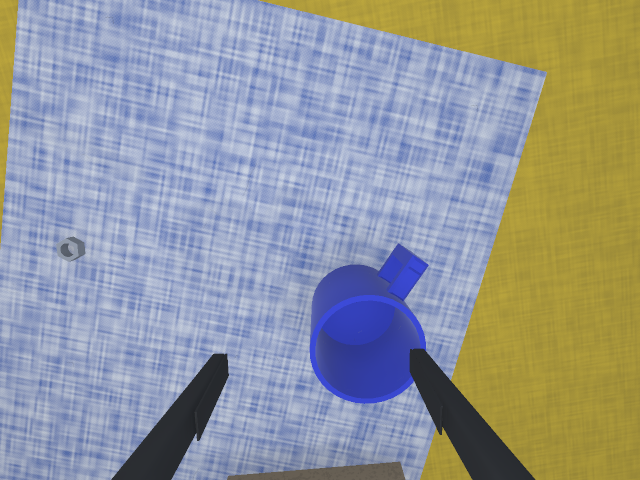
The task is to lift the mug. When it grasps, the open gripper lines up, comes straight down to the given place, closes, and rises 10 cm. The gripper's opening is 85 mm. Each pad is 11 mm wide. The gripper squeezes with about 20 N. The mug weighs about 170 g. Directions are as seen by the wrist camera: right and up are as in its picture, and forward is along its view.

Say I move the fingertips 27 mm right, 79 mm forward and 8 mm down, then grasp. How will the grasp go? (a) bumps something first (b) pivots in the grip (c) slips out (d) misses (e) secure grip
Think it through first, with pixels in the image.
Open fingertips: (297, 334) and (419, 331)
Their height above the table: 44 mm
Way in: clear.
The fingers overlap it by 32 mm from their tips.
Width at the pads: 69 mm
Once gripped, the pads press on it head-on.
Weight: about 170 g
Center of mass: (364, 315), 9 mm horizontally from the middle of where it's gripped
The pads can hold that.
Answer: e
